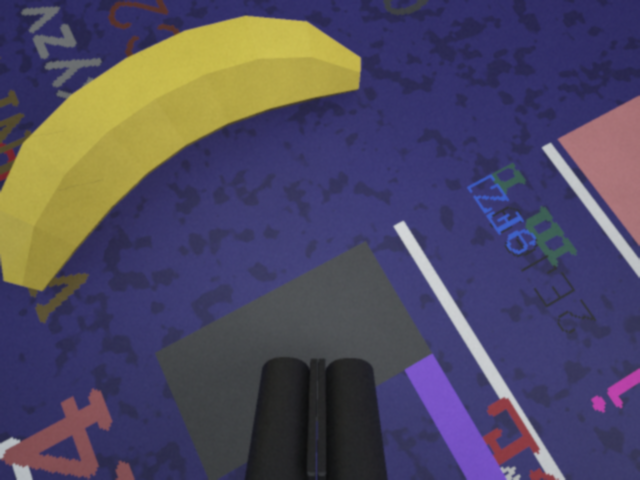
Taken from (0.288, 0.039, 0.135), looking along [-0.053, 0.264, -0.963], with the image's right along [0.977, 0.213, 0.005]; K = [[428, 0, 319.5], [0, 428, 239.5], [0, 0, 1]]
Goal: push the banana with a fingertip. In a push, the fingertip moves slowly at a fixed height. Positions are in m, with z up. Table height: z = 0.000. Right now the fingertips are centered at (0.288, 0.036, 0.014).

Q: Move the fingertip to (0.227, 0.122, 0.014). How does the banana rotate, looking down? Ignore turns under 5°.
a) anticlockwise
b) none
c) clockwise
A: a
